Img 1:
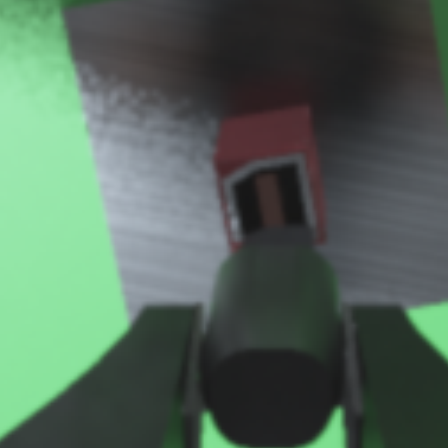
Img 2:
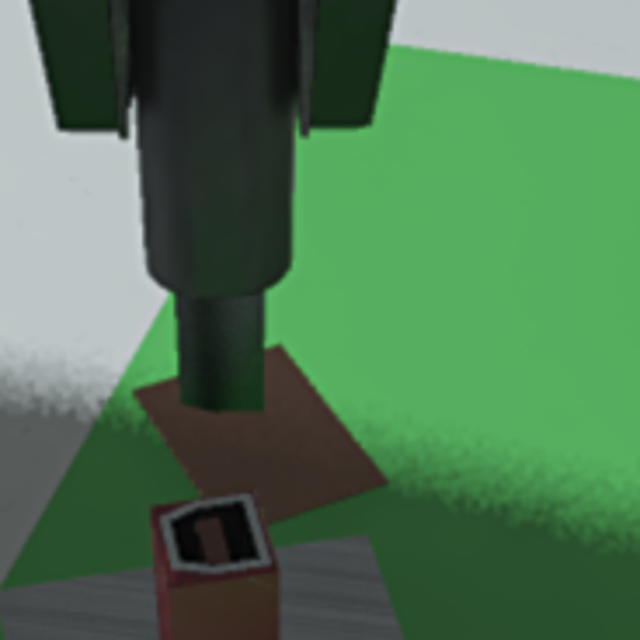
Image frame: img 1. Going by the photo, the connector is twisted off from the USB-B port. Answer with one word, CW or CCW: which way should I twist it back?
CCW
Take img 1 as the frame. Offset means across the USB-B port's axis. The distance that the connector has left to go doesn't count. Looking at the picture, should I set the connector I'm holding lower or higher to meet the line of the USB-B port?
higher
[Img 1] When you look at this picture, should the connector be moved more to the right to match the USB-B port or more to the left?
left
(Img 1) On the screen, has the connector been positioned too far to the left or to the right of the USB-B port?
It has been positioned too far to the right.
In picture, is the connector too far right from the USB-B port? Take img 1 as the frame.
Yes
